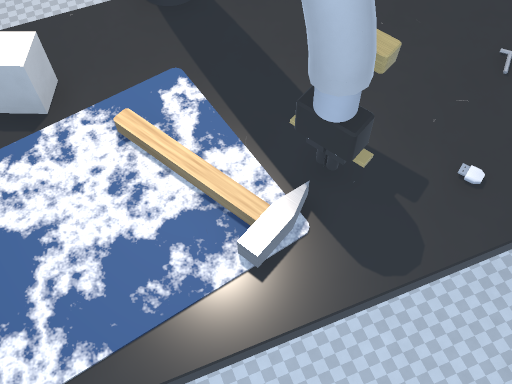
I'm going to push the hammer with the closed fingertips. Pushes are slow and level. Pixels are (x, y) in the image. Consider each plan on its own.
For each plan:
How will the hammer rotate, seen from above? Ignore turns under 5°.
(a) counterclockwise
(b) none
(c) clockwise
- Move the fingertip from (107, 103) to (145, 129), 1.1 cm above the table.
b
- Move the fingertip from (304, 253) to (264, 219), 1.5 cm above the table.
b
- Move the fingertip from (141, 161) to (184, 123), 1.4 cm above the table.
c
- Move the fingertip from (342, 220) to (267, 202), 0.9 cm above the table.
a
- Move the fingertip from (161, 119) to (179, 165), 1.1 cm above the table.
a
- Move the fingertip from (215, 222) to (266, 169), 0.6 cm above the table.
c
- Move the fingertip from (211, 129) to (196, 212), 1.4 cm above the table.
a
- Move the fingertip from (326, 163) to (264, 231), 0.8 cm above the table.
c
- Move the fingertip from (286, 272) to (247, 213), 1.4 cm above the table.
c
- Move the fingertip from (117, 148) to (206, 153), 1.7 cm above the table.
c
